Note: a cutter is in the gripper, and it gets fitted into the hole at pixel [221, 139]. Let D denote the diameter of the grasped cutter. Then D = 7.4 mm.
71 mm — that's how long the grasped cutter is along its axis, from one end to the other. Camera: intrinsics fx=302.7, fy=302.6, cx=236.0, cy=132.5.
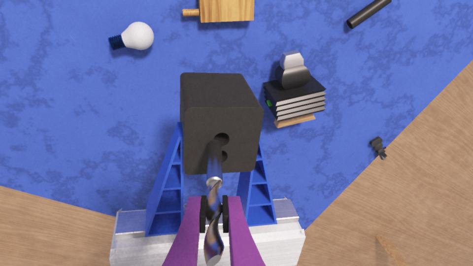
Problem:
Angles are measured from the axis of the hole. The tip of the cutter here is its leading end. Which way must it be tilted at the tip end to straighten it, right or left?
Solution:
left
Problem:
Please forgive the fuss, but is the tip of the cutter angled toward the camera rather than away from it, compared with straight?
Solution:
No
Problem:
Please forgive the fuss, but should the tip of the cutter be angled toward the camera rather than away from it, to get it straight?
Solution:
Yes
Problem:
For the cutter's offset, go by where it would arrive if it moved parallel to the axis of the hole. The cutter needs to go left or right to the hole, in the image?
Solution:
Right
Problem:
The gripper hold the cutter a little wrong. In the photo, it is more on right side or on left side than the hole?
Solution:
Left side
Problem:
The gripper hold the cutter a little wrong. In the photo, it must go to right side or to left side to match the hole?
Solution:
Right side
